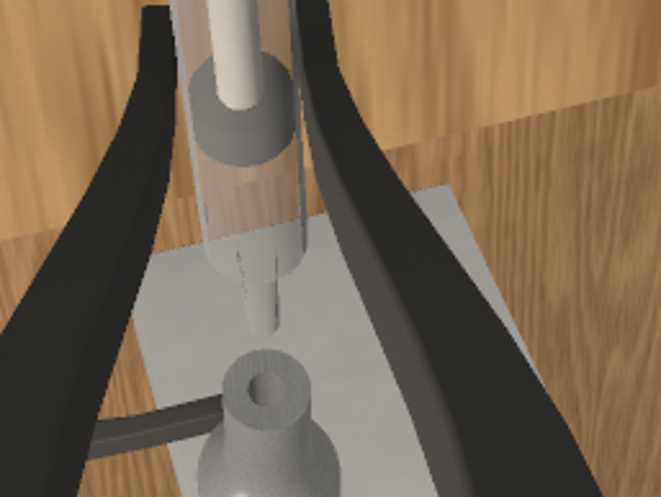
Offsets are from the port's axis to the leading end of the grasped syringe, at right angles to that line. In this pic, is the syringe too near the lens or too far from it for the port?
Too near
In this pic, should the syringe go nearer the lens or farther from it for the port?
Farther
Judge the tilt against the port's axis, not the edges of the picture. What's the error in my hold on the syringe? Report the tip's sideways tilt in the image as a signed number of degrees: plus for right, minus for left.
2°
